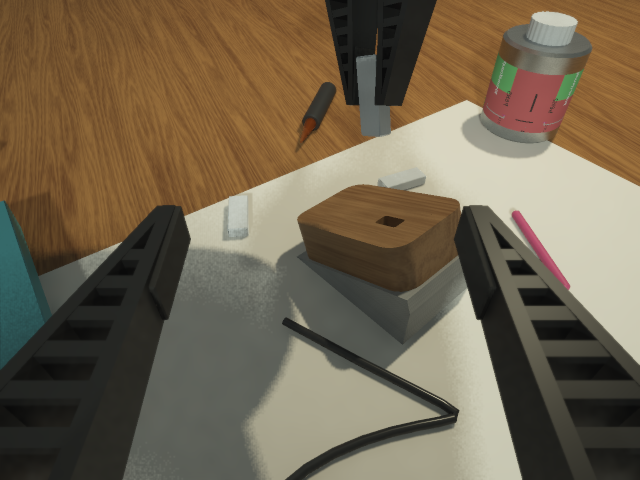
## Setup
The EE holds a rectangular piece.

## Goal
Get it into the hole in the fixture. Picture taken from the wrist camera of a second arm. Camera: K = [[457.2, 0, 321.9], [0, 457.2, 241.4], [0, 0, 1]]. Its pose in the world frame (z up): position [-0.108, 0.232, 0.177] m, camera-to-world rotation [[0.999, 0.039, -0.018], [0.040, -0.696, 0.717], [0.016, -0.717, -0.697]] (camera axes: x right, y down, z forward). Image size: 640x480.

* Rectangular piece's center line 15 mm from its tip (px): [373, 96]

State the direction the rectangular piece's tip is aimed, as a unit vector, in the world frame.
[0.13, -0.38, -0.91]

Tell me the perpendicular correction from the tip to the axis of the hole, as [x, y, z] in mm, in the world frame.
[-1.3, 5.0, -1.8]
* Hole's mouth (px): [389, 221]

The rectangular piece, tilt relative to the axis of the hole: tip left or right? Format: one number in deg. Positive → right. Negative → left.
-8

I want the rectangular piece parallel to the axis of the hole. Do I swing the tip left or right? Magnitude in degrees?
8° right
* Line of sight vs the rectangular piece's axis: 81°

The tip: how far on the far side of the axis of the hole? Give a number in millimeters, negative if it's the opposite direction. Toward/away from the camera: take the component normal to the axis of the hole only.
-5.3

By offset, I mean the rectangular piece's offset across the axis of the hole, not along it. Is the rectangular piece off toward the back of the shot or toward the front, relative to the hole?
Toward the front

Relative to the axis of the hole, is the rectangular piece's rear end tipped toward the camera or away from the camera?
Away
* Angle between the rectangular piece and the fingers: 9°

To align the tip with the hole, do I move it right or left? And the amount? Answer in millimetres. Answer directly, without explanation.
1.4 mm left

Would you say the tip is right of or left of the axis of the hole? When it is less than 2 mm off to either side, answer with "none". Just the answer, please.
none
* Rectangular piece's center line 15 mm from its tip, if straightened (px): [368, 97]
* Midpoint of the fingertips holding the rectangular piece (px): [373, 105]
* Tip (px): [376, 135]
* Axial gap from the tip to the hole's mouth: 41.3 mm
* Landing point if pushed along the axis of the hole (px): [394, 225]
